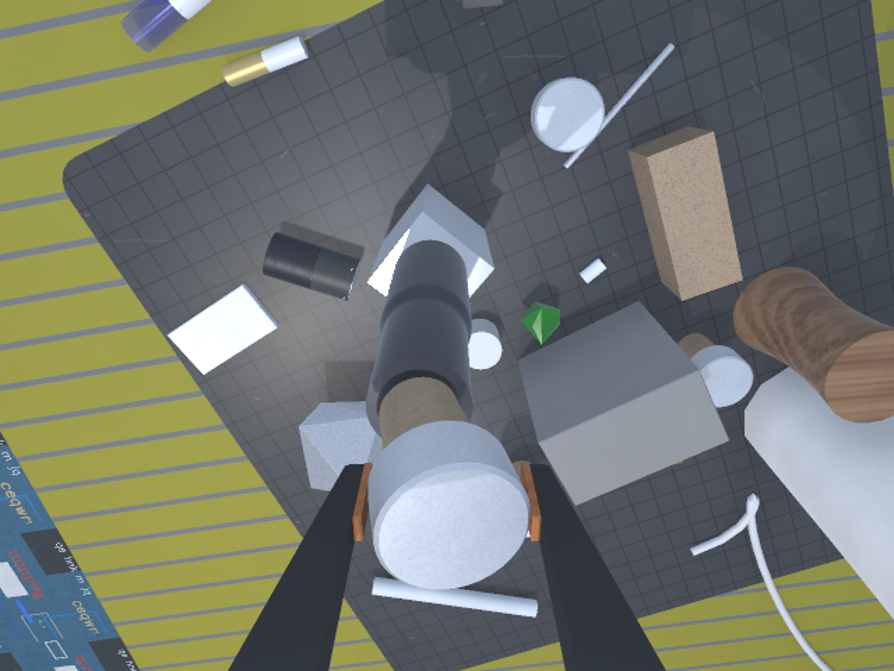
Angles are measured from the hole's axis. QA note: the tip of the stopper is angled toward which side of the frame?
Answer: Left

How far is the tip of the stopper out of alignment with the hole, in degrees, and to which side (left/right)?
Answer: 12 degrees, left

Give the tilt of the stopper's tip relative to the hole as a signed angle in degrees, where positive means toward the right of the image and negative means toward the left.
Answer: -12°
